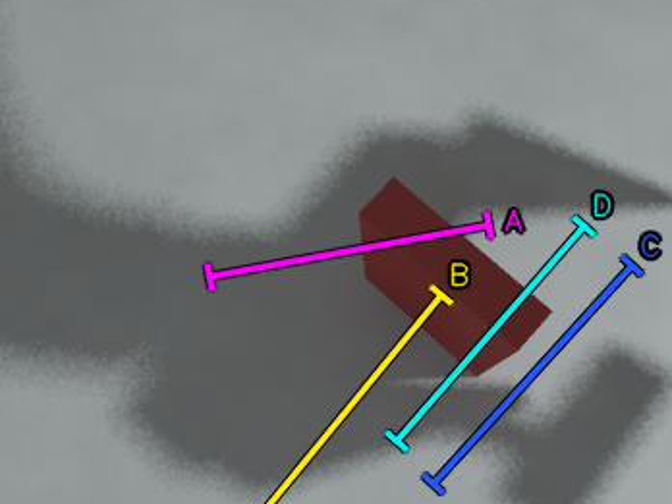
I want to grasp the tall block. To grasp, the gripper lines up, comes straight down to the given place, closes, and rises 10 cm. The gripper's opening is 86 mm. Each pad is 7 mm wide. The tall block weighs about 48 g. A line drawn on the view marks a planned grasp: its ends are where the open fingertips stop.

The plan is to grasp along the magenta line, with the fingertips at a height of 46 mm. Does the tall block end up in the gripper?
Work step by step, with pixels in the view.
Open fingertips: (209, 276) and (488, 225)
Way in: clear.
The fingers overlap it by 24 mm from their tips.
They only catch its edge, so the first finger pushes it aside.
Answer: No.
